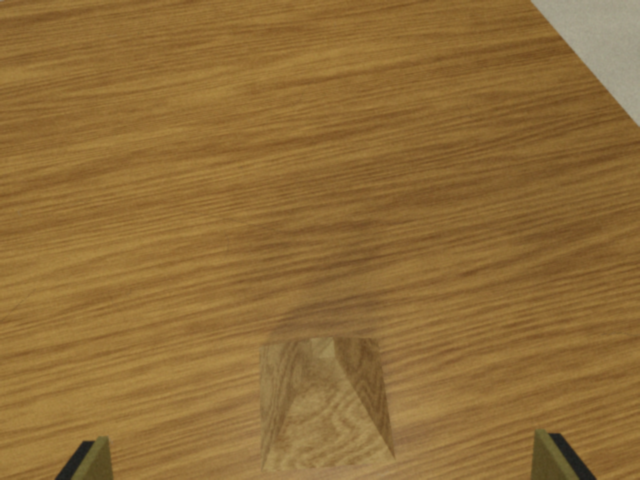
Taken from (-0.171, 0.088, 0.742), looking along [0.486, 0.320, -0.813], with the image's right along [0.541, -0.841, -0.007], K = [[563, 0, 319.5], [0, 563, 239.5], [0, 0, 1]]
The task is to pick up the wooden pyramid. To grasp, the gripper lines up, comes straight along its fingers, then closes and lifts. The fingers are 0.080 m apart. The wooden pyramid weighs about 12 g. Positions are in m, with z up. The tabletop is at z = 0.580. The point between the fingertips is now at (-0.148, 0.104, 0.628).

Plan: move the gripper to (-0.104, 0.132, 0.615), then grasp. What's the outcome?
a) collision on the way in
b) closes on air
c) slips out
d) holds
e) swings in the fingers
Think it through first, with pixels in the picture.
Open fingertips: (173, 275) and (475, 270)
Their height above the table: 0.035 m
Way in: clear.
Between the pads: nothing. They close 0.003 m to the side of it.
Answer: b

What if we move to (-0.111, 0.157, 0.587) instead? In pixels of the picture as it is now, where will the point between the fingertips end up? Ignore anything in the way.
(242, 299)

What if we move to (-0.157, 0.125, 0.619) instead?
(215, 456)

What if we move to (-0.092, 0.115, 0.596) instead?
(393, 304)

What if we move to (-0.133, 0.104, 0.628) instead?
(363, 401)
